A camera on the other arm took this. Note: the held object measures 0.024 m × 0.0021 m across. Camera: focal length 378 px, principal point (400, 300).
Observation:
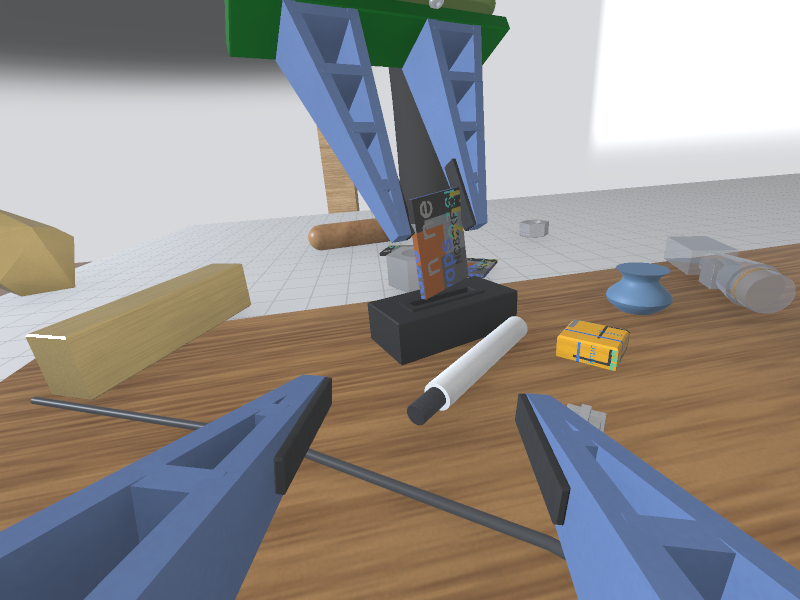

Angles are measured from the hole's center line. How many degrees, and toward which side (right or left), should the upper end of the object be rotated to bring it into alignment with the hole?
5° to the right
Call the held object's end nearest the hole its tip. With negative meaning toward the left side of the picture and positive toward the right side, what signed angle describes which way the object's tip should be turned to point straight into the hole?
-5°
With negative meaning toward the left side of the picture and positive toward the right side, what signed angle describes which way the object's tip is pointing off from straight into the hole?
+5°
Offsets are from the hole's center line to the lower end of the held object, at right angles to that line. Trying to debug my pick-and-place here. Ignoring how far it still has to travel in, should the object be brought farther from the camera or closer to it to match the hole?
Farther
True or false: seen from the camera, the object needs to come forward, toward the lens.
False
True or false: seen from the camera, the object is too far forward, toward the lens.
True
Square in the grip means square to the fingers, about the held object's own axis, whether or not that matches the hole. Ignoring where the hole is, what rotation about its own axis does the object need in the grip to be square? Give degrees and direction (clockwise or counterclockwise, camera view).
18° clockwise
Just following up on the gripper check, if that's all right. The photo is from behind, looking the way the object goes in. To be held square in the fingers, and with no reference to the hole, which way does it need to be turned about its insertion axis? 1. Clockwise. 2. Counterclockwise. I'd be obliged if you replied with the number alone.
1
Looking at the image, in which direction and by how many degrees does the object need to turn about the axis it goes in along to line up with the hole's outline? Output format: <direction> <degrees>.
clockwise 18
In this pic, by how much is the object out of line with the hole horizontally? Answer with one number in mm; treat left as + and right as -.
-1.3 mm
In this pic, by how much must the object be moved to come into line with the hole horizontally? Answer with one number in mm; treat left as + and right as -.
+1.3 mm
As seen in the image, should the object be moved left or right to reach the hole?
Left
